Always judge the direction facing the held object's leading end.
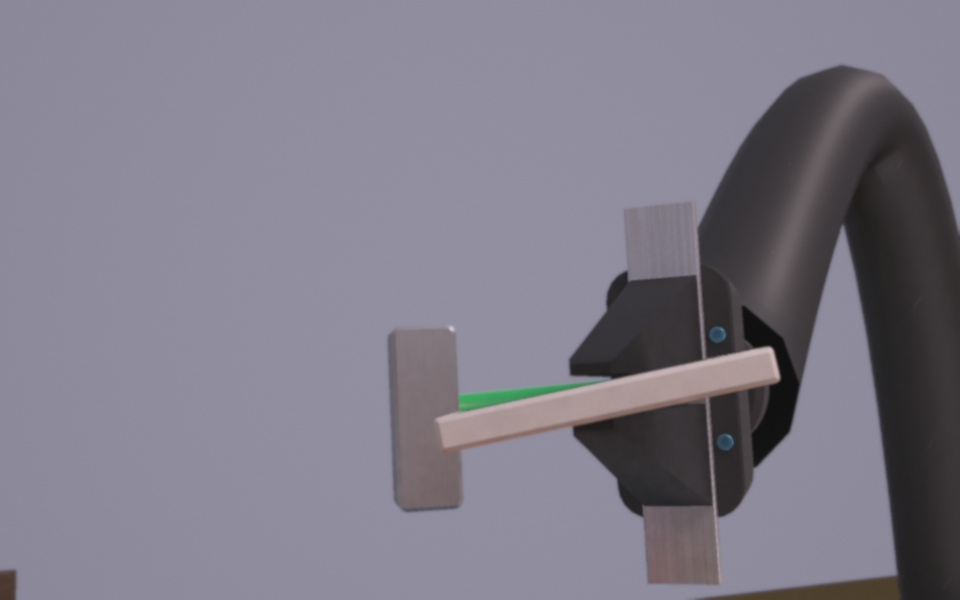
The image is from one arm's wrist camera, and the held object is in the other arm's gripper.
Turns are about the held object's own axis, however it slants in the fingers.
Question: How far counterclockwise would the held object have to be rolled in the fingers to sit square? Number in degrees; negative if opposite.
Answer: -9
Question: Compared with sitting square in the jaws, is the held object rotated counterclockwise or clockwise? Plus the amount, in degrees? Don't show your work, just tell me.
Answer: 9 deg counterclockwise
